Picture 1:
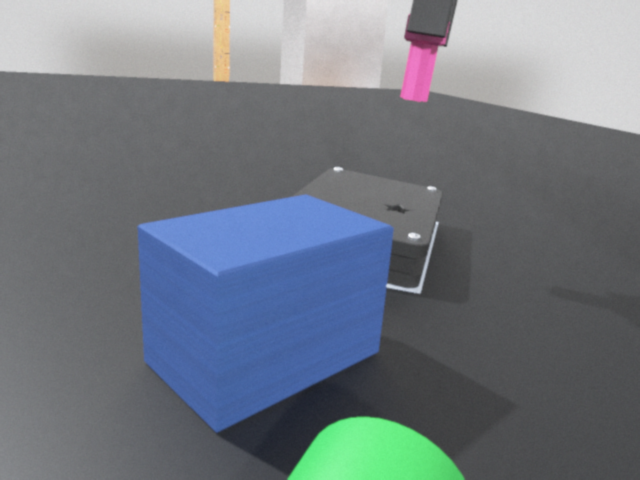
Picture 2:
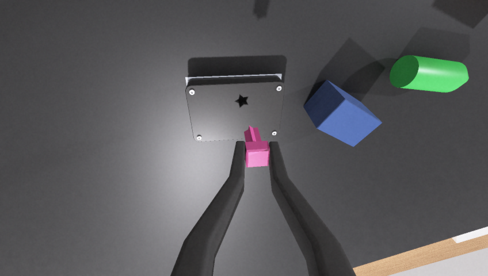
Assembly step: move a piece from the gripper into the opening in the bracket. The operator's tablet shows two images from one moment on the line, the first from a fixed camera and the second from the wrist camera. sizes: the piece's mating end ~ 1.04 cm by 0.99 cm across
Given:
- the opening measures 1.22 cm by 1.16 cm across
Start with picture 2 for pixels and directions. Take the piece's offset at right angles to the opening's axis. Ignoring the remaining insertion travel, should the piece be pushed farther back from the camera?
No.

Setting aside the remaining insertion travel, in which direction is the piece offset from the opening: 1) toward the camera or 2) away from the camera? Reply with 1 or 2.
2

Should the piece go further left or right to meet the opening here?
left

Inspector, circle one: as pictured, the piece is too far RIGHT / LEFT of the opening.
Right
